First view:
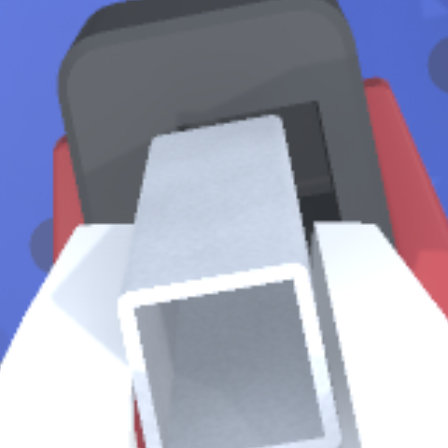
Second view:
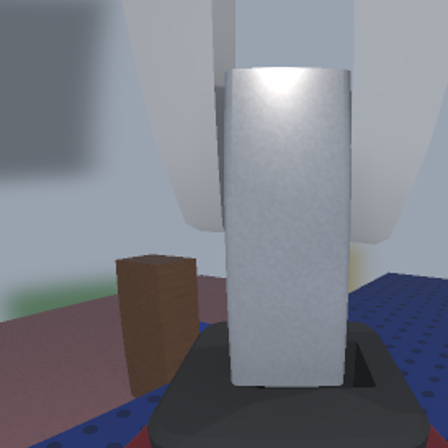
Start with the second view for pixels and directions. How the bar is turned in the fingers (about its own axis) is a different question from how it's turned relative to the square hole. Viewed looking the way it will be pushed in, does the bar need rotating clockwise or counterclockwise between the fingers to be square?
clockwise
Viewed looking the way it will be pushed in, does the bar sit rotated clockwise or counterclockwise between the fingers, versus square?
counterclockwise
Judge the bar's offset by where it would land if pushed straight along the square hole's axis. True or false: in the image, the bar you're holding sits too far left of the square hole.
True
